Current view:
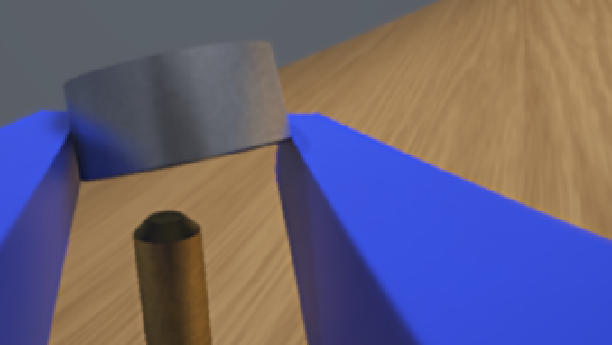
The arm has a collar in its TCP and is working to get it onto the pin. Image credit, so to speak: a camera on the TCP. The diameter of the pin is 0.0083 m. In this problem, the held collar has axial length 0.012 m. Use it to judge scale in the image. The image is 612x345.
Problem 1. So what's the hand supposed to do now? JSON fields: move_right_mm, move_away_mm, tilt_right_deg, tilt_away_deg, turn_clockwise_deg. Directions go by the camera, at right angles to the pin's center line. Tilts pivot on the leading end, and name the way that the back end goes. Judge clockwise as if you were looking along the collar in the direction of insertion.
{"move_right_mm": -3.2, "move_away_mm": 0.9, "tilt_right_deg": 6, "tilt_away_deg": -14, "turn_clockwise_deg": 0}

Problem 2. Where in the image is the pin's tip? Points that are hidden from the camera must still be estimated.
(165,216)

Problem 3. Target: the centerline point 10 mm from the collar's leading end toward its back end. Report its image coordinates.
(169,80)

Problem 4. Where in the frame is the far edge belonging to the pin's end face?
(165,210)

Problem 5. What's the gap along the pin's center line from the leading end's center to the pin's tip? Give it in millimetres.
7 mm

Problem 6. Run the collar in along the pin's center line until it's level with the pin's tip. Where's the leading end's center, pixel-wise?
(192,216)

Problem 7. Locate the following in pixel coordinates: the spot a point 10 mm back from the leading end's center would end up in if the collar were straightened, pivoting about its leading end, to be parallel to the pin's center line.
(179,79)
